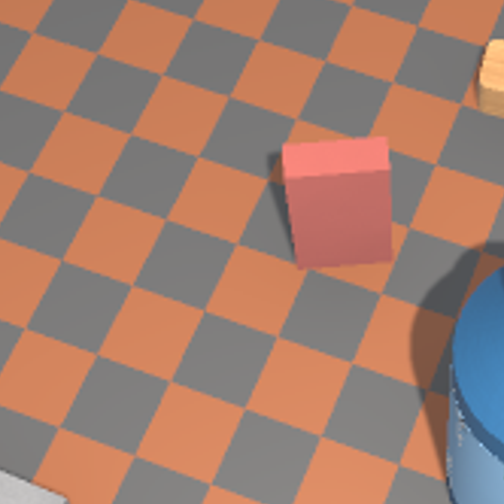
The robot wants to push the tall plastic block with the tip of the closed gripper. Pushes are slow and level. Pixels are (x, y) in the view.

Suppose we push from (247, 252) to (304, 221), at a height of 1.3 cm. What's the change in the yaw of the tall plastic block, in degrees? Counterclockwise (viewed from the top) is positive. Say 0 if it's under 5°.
-11
